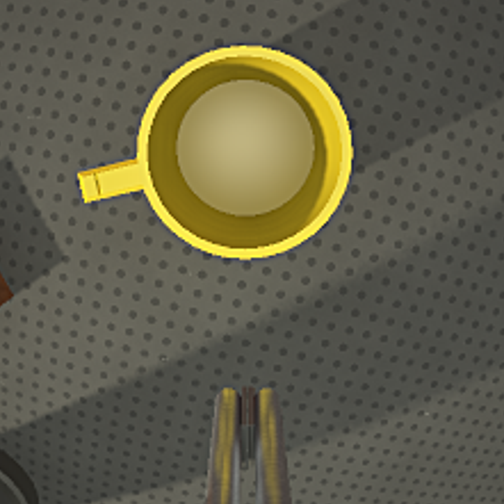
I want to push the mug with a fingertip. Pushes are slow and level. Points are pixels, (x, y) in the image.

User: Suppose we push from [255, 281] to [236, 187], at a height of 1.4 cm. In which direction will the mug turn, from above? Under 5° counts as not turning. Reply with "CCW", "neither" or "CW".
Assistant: neither

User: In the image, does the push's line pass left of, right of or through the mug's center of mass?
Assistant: Through it

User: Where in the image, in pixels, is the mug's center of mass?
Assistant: [231, 152]

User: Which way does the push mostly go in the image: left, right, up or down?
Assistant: up
